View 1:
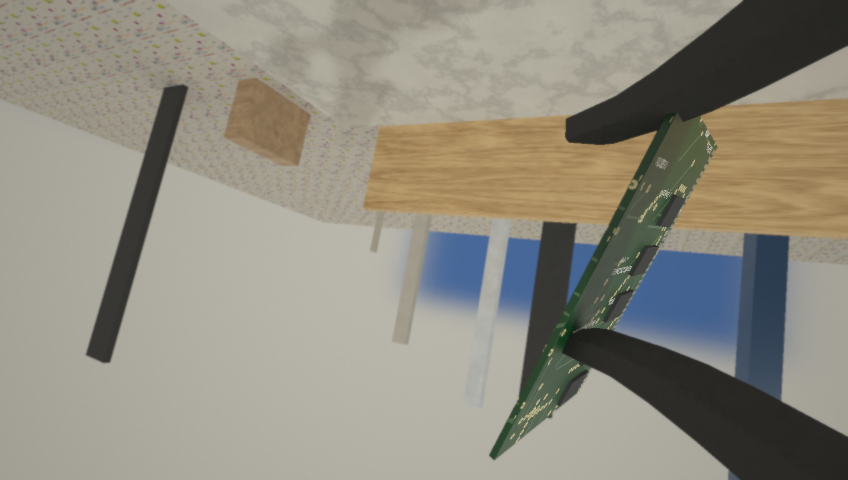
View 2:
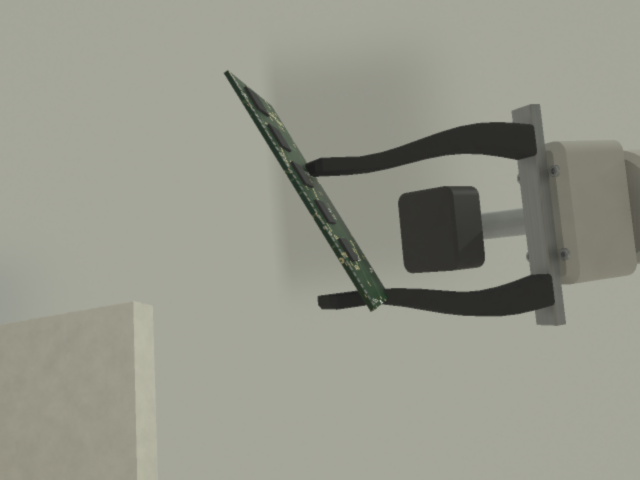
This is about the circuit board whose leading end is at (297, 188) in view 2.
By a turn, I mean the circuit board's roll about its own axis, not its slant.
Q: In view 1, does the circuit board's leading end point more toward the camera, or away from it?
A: away
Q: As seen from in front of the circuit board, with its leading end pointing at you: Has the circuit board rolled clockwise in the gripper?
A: no
